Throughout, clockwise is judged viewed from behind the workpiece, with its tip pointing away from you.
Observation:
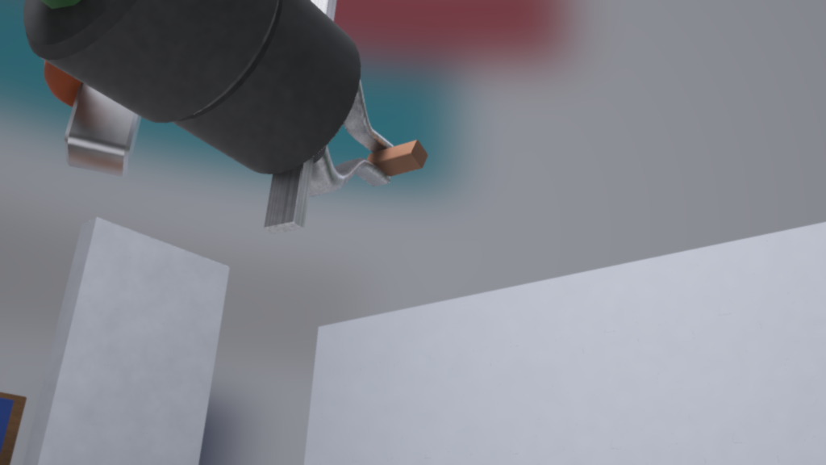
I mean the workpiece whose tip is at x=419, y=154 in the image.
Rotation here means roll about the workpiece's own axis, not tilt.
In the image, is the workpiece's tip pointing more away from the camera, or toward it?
toward

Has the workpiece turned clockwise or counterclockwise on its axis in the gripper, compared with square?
counterclockwise

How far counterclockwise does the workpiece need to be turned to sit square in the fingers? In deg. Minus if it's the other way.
-23
